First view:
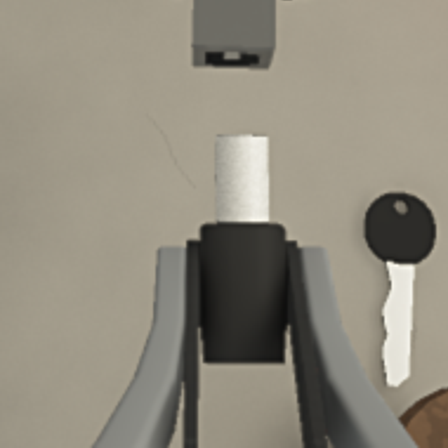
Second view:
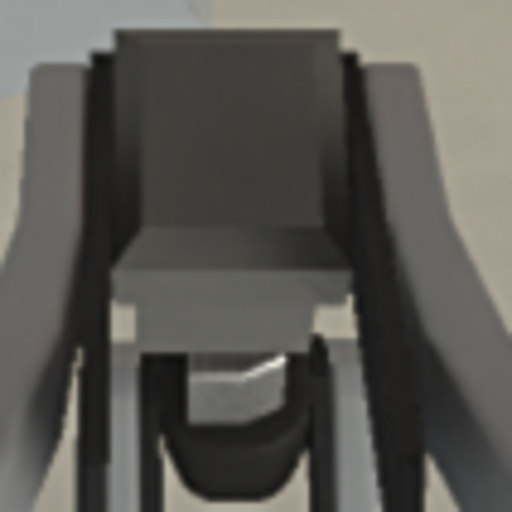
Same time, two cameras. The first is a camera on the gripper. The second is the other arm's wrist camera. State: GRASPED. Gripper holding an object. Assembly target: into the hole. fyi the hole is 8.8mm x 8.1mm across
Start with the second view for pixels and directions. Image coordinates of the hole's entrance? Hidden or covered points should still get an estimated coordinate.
(220, 261)
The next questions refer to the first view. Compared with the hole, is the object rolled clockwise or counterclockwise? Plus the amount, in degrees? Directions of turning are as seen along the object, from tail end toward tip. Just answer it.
0°
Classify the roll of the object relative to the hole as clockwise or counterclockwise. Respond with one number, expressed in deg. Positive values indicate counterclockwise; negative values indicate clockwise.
0
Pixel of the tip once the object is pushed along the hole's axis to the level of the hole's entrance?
(242, 58)
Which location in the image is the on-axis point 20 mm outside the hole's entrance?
(229, 198)
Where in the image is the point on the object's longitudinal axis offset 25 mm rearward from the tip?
(243, 326)
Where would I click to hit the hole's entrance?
(232, 59)
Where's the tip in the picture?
(240, 138)
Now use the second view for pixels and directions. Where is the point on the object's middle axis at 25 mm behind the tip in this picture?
(234, 417)
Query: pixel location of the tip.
(235, 321)
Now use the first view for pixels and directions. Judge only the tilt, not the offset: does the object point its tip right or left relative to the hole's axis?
left
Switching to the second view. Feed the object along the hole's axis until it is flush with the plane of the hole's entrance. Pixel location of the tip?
(240, 269)
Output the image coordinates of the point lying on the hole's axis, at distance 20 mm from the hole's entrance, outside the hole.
(212, 349)
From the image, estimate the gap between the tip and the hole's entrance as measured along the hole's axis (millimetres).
11.6 mm
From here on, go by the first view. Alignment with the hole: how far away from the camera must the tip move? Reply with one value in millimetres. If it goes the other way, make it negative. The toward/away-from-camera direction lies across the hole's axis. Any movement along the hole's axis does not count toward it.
0.5
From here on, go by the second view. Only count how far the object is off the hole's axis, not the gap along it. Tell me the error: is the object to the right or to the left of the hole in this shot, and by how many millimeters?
To the right, 1.5 millimeters
